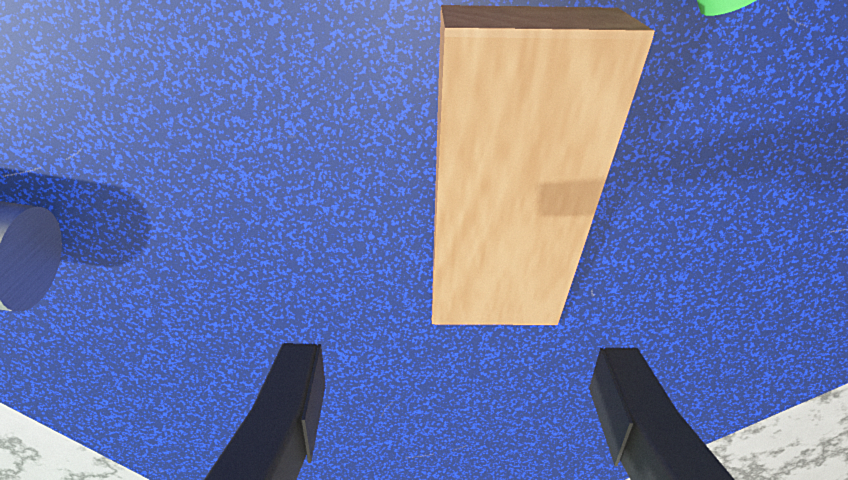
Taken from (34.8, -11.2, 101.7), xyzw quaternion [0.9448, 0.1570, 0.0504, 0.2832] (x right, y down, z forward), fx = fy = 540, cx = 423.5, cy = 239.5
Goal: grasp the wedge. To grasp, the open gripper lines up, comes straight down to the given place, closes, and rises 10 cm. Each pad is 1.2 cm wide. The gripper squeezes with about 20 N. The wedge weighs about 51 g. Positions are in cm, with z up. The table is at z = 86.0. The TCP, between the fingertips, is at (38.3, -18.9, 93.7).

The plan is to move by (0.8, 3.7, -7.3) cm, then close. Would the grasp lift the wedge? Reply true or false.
true
